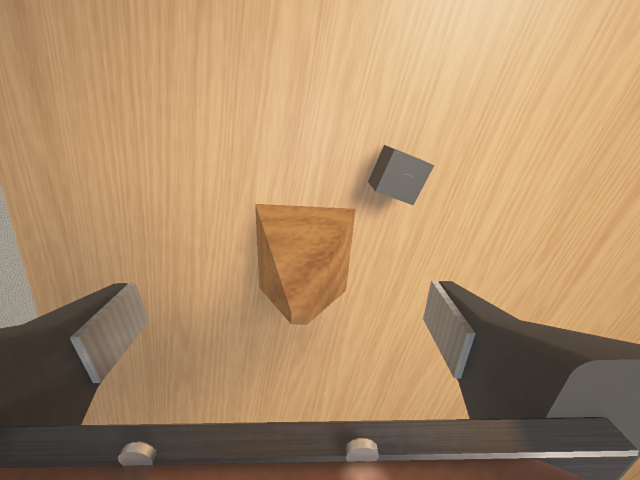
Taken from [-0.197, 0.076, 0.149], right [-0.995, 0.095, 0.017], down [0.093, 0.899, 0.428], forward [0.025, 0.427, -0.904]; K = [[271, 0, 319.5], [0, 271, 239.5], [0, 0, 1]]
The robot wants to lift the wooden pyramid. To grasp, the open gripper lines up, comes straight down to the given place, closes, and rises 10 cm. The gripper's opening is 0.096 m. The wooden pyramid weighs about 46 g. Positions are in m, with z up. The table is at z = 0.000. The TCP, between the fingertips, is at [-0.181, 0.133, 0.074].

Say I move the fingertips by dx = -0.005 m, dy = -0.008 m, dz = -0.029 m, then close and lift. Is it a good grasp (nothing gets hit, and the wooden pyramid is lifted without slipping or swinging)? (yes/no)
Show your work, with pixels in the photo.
Open fingertips: [186, 240] and [413, 239]
Their height above the table: 0.045 m
Way in: clear.
Between the pads: nothing. They close 0.010 m to the side of it.
Answer: no

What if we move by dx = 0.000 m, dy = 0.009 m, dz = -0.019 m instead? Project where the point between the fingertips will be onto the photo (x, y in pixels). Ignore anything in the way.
[293, 289]

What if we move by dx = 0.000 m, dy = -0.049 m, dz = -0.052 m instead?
[280, 135]

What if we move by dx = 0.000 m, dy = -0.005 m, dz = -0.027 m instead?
[290, 251]
